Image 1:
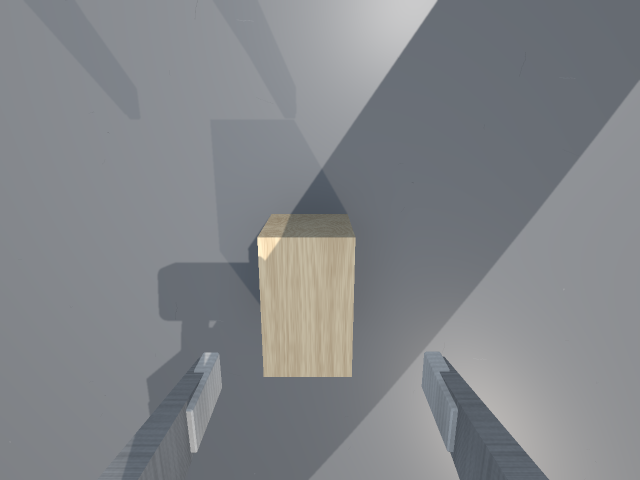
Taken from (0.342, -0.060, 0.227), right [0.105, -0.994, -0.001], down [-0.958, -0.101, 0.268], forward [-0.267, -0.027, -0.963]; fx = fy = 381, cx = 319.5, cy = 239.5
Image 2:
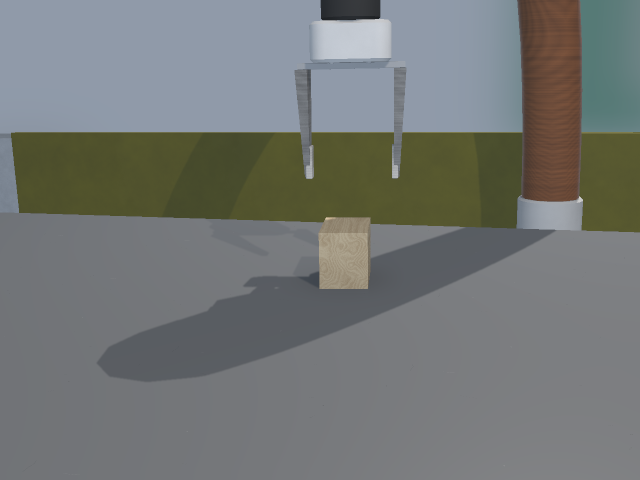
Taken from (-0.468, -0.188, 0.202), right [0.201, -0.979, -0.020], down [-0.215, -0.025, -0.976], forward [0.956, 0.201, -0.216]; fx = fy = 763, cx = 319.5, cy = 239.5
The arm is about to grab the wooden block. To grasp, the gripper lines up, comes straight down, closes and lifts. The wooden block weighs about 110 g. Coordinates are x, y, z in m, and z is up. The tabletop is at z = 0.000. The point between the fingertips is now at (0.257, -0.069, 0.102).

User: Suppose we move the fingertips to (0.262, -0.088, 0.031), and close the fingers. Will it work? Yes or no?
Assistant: No

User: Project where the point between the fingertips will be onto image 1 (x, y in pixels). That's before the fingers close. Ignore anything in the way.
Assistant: (356, 289)
